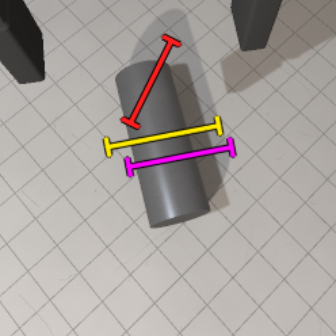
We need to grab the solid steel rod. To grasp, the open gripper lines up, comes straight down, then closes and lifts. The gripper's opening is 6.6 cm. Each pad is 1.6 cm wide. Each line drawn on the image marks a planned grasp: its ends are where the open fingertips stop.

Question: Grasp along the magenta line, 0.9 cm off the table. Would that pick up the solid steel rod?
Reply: Yes
